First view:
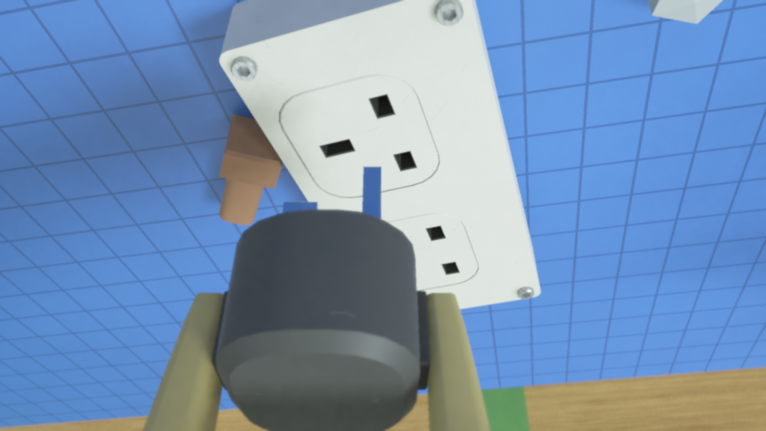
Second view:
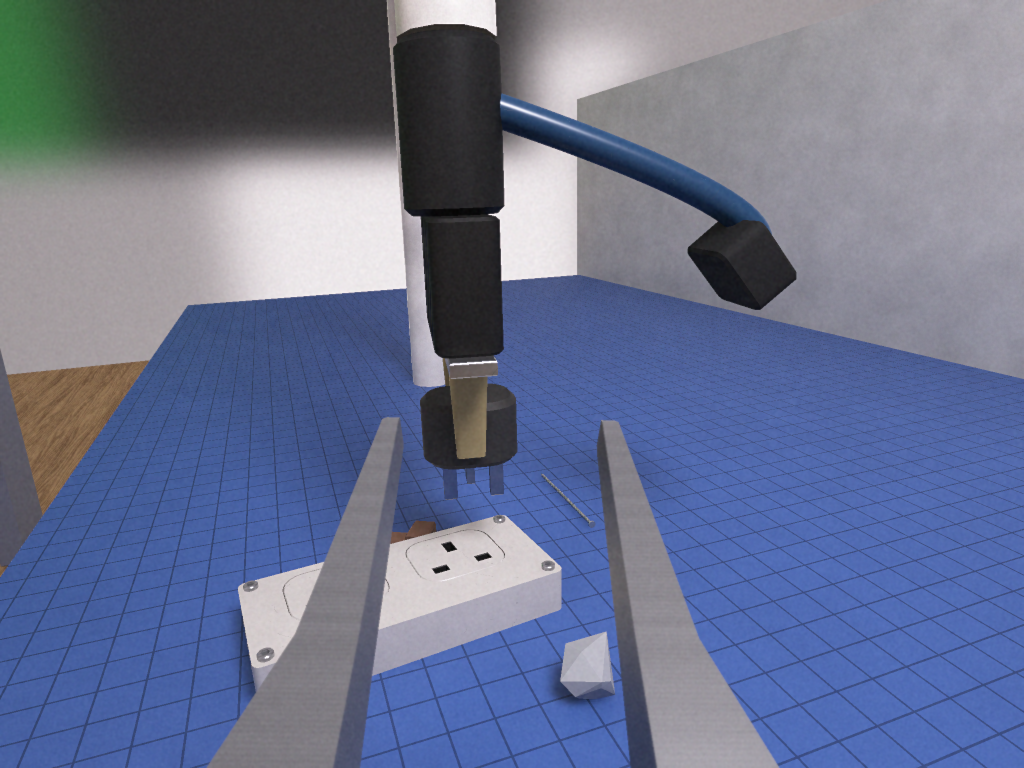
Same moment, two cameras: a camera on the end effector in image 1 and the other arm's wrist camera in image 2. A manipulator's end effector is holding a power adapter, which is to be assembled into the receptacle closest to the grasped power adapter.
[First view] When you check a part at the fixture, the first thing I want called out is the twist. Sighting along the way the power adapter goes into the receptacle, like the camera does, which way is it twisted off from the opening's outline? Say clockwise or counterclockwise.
clockwise
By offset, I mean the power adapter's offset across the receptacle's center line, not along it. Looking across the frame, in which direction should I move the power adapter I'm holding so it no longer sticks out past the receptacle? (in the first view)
To the right.
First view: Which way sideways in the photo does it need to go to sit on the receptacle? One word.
right
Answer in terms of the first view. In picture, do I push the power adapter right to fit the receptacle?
Yes
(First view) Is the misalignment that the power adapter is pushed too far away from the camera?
No
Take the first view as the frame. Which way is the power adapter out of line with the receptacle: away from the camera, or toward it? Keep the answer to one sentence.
It is out of line toward the camera.
